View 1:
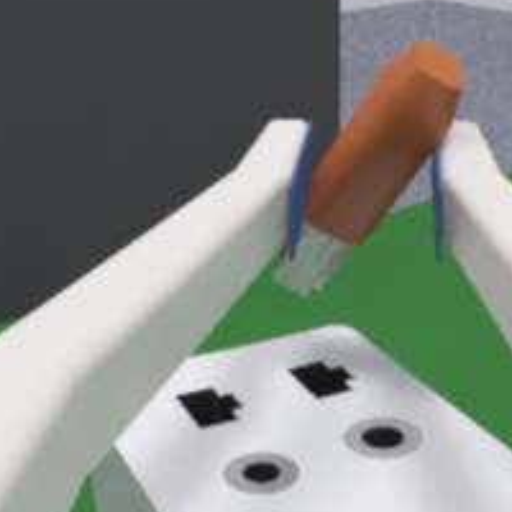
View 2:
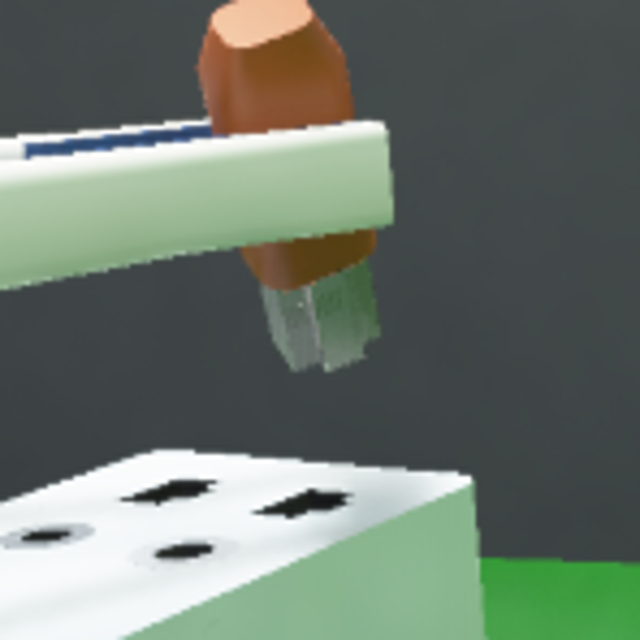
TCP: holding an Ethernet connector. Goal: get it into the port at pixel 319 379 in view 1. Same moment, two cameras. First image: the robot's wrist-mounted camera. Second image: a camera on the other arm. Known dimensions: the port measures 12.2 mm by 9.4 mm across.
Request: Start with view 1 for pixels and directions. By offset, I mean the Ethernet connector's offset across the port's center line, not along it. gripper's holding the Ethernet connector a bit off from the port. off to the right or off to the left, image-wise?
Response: to the left

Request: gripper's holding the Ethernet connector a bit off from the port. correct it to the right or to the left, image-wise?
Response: to the right

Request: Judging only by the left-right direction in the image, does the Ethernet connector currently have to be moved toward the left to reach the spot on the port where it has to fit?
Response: No

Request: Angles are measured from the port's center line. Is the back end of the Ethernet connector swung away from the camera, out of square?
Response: No

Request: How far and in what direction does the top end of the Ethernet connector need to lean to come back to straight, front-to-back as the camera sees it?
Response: 21° away from the camera

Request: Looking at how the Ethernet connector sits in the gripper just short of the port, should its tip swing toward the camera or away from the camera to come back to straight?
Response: Its tip should swing 21° toward the camera.

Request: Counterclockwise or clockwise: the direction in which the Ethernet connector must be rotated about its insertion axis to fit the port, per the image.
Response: counterclockwise

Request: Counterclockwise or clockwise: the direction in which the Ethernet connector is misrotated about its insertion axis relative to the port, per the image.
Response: clockwise

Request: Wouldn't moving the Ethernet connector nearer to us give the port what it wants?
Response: Yes

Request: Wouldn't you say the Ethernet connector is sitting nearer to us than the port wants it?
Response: No

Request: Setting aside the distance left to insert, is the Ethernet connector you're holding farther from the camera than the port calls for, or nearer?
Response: Farther

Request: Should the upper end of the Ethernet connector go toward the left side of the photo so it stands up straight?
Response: Yes

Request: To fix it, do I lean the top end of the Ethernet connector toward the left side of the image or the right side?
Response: Left side
